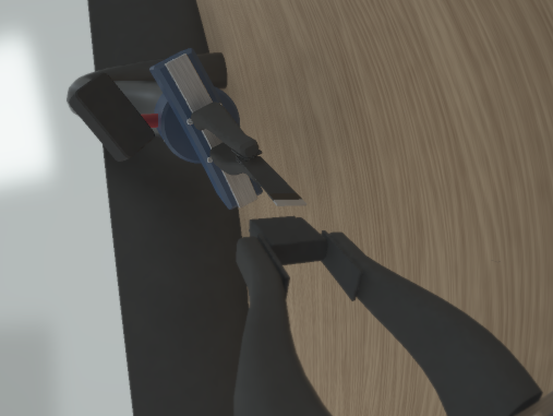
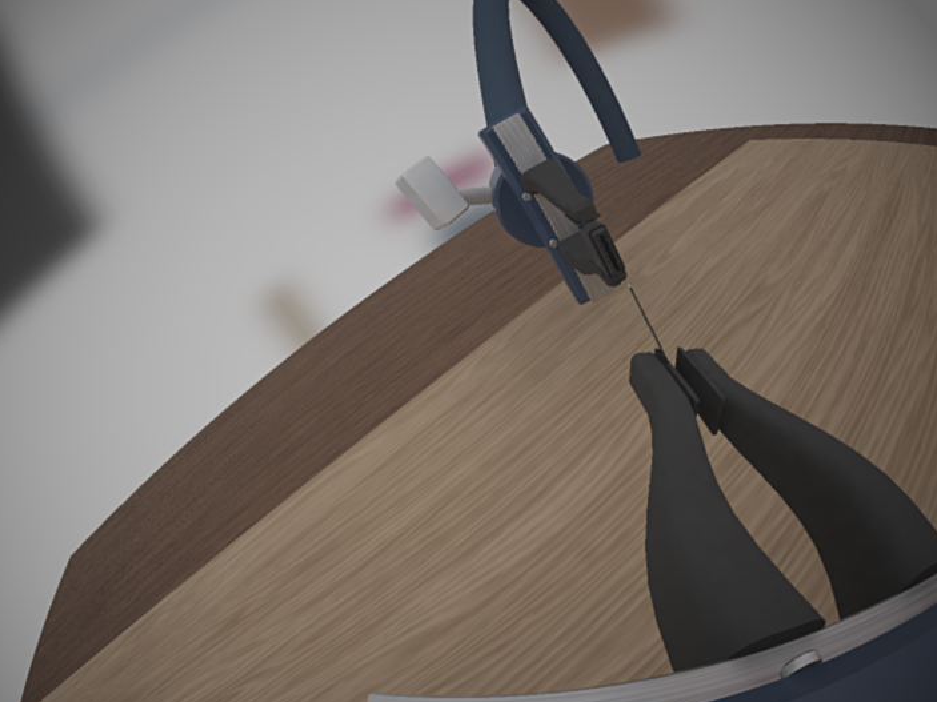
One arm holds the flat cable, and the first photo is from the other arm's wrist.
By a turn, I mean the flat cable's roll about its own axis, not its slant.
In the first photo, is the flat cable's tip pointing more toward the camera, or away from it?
toward

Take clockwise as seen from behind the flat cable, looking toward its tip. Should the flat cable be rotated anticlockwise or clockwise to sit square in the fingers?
clockwise
